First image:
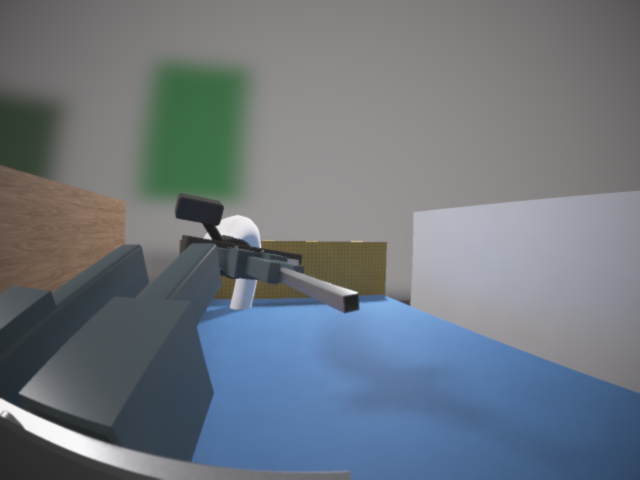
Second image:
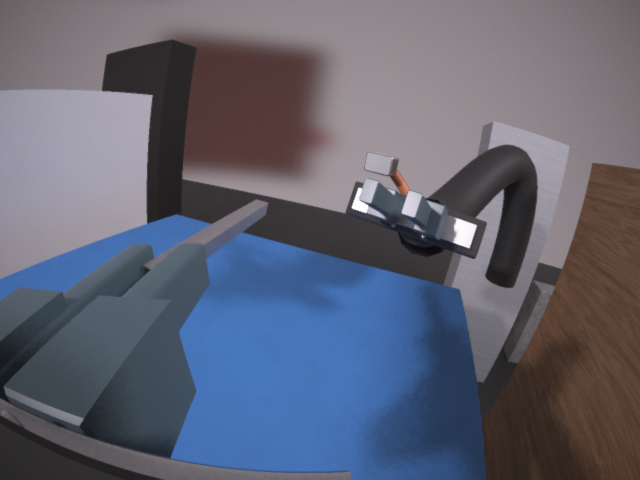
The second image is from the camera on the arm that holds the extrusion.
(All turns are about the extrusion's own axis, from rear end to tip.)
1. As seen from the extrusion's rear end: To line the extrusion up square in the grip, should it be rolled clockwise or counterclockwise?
counterclockwise
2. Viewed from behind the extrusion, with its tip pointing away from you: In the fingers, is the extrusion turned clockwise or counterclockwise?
clockwise
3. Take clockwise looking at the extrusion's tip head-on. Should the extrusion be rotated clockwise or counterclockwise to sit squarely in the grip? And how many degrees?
clockwise, 15 degrees
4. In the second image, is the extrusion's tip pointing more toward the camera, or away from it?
away
